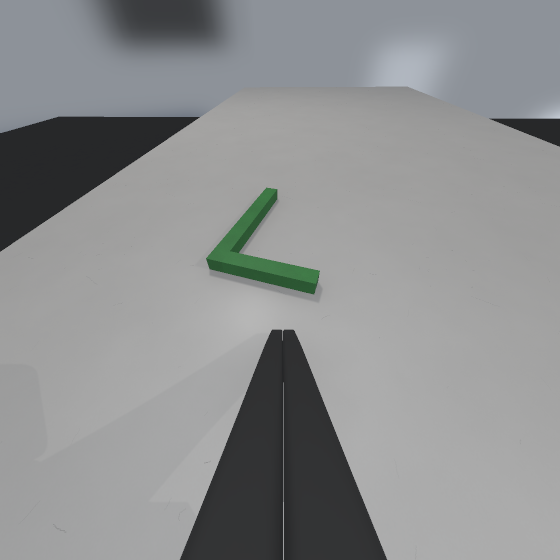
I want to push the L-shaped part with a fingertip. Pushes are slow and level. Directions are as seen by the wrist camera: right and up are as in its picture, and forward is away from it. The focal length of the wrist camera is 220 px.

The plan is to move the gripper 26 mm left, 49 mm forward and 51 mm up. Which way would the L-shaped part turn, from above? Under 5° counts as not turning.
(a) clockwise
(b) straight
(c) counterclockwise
b

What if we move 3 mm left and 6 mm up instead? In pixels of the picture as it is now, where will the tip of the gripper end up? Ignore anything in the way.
[278, 326]
